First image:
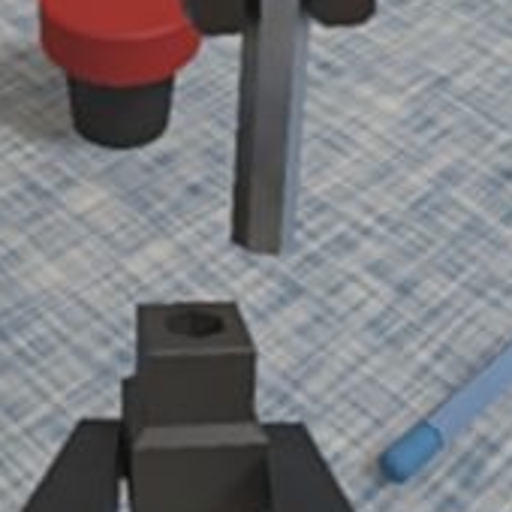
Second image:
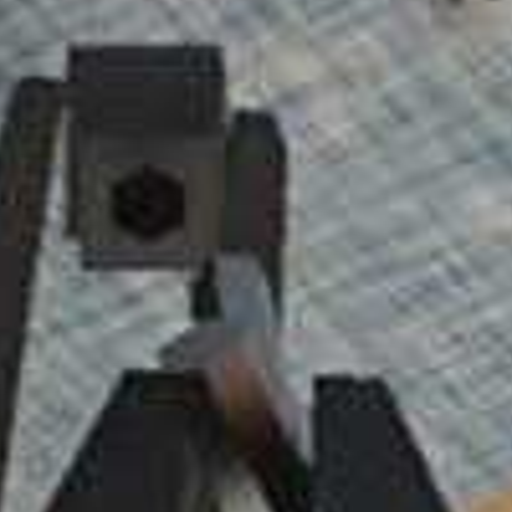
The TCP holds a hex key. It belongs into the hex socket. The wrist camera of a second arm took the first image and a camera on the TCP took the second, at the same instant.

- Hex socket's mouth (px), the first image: (194,324)
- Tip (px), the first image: (261,245)
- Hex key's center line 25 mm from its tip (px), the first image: (276,14)
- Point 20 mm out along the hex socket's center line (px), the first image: (201,152)
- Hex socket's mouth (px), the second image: (147,205)
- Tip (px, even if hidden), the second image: (228,286)
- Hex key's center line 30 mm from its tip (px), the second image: (258,466)
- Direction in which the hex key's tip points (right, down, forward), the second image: [-0.11, -0.23, 0.97]
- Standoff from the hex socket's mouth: 1.05 cm
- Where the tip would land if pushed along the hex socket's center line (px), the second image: (220,238)
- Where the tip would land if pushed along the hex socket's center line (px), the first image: (256,334)
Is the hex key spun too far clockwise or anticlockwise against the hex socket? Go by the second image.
anticlockwise
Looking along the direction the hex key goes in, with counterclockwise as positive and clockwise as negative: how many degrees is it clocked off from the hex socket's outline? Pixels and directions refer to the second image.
23°
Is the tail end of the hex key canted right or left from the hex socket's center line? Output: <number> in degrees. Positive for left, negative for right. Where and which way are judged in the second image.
0
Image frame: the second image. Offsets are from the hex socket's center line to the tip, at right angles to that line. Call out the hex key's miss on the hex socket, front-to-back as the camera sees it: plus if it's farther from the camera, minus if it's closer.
+3.8 mm
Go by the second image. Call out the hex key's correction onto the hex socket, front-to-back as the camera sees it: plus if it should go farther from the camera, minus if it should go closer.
-3.8 mm
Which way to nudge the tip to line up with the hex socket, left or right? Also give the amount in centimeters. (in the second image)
Left, 0.60 cm
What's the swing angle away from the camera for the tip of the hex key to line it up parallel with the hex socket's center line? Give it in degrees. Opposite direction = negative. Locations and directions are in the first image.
-1
